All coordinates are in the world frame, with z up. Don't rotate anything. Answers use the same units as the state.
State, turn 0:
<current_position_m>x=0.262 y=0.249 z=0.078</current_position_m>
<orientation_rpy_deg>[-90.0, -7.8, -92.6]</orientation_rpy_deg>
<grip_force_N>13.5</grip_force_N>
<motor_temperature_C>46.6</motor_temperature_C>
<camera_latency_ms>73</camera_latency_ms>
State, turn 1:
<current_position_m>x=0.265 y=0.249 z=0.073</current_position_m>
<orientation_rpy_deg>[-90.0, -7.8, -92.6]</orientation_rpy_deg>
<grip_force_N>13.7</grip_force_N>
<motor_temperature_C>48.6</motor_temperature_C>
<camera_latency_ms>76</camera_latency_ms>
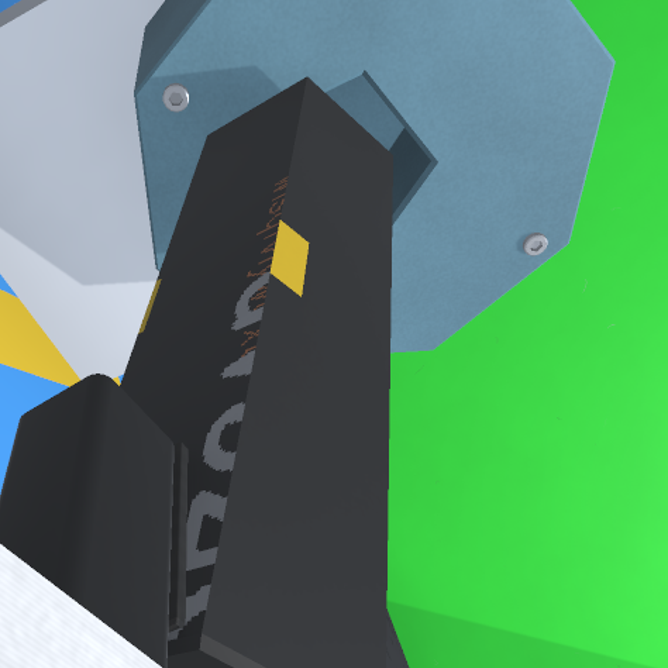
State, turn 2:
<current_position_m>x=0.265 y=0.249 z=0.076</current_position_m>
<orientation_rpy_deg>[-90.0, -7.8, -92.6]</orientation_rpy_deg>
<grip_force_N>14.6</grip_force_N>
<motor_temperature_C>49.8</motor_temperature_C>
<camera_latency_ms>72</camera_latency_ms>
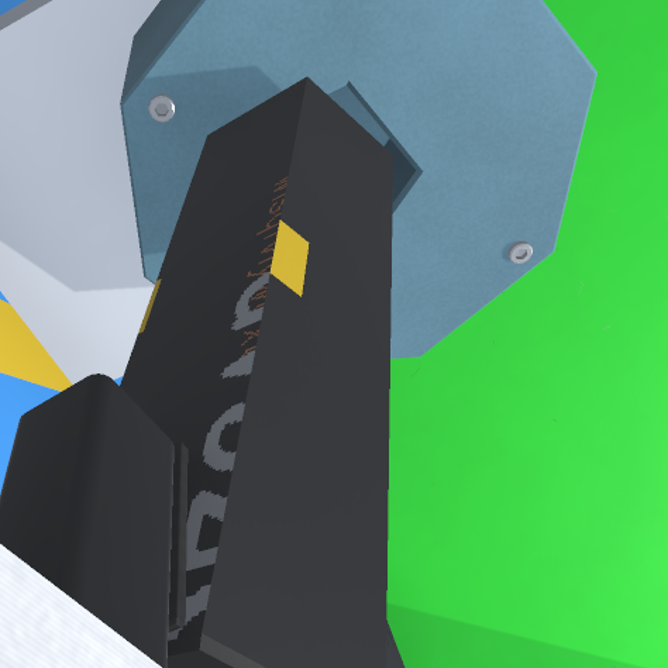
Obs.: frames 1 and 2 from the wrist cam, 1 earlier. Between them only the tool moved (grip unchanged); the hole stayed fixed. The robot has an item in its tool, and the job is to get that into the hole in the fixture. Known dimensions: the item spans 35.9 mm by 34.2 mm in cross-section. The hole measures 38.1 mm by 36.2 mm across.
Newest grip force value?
14.6 N

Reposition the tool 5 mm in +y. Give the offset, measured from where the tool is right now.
x=0.000 y=0.005 z=0.000
